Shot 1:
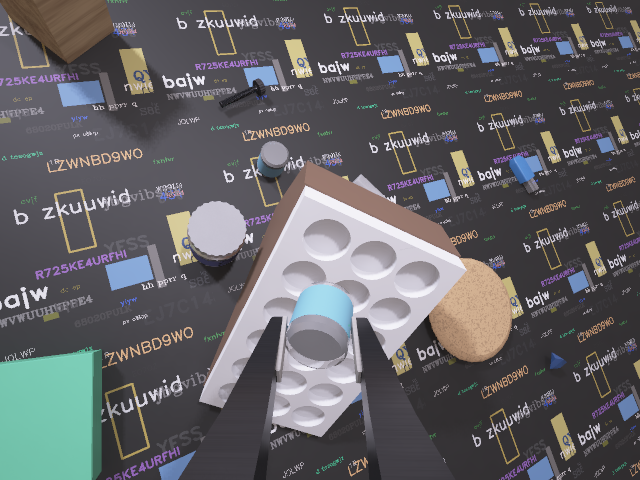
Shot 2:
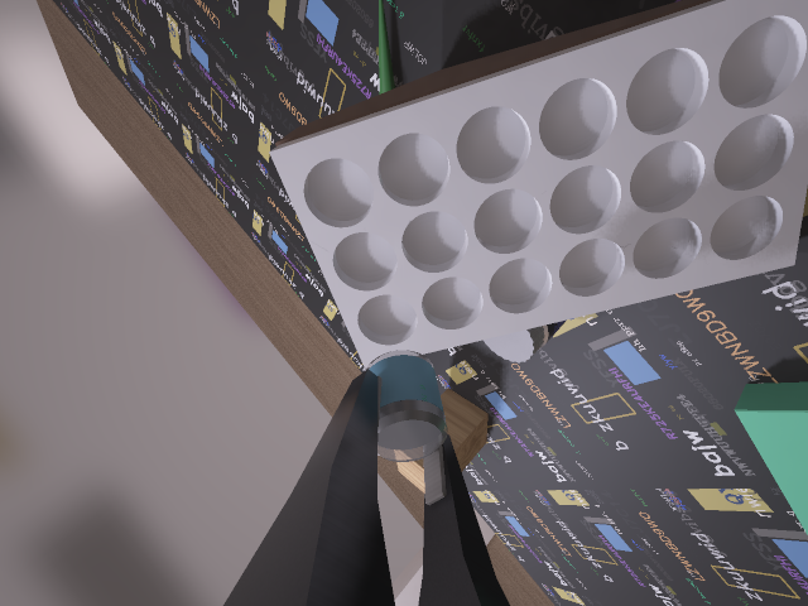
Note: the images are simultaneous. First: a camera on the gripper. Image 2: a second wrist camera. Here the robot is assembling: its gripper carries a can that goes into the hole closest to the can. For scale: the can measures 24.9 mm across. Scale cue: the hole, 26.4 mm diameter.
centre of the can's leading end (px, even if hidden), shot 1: (326, 301)
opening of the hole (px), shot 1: (326, 240)
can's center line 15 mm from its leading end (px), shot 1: (320, 324)
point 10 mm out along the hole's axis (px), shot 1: (327, 250)
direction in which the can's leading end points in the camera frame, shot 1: [0.17, -0.49, 0.85]
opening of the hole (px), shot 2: (387, 320)
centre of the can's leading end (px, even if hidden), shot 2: (398, 371)
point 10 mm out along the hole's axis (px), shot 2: (386, 333)
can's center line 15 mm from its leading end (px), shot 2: (403, 405)
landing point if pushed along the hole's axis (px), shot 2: (400, 311)
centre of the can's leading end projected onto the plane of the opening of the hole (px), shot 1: (325, 252)

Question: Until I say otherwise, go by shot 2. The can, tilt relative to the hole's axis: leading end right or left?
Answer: left

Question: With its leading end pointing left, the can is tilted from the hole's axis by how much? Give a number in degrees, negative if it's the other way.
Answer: +7

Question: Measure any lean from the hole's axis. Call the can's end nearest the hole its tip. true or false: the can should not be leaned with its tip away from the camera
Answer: false

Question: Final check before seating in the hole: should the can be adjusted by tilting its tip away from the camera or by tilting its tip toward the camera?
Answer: It should be adjusted by tilting its tip 7° away from the camera.

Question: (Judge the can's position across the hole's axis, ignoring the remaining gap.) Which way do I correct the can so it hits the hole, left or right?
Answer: left

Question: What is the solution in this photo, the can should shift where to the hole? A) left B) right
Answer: A

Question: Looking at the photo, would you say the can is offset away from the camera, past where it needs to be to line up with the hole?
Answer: No

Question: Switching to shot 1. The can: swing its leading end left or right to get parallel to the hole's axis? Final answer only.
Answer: left

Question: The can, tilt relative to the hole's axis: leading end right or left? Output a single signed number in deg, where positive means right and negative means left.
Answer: +10
